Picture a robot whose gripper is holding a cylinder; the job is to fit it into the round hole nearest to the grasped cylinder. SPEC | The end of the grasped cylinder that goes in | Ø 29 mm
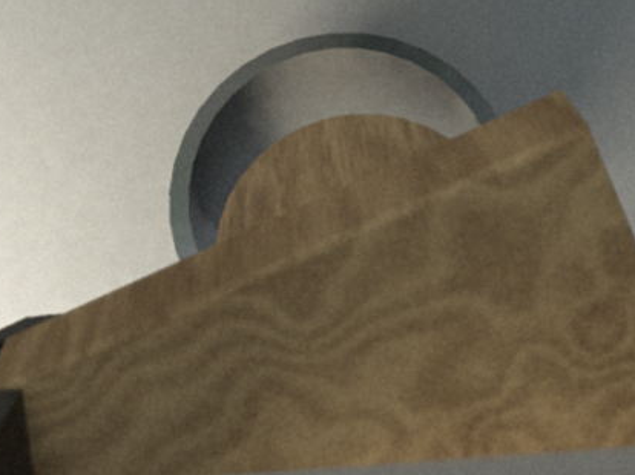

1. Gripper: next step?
It's lined up and straight, so slide it straight in.
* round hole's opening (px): (344, 207)
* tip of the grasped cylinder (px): (362, 258)
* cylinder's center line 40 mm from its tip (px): (390, 413)
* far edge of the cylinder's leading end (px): (385, 393)
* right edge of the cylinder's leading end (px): (509, 233)
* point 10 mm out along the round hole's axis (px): (348, 233)
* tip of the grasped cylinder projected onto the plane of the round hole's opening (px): (354, 209)
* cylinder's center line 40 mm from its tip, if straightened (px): (390, 413)
